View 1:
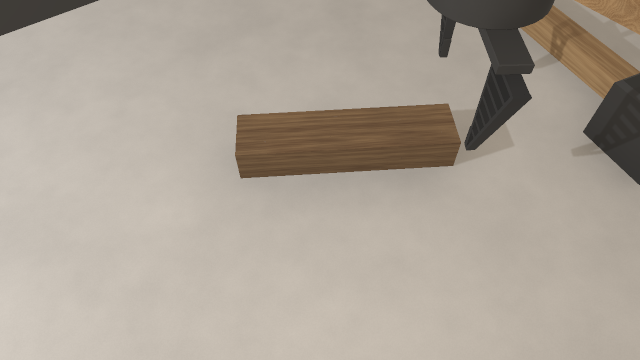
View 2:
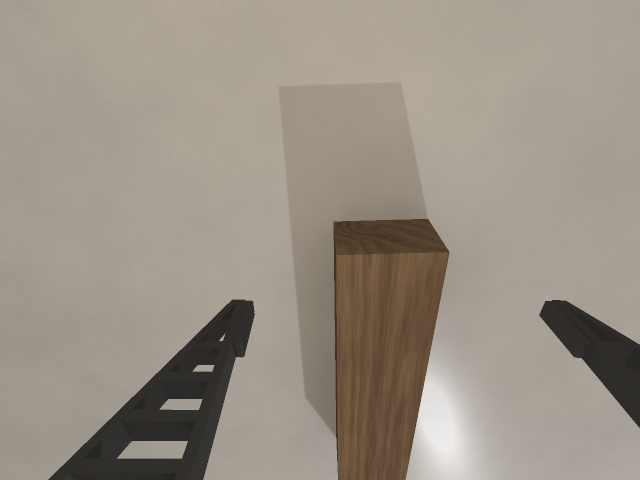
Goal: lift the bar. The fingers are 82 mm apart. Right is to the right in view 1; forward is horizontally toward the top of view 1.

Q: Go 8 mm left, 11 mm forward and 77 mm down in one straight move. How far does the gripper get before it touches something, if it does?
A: About 49 mm
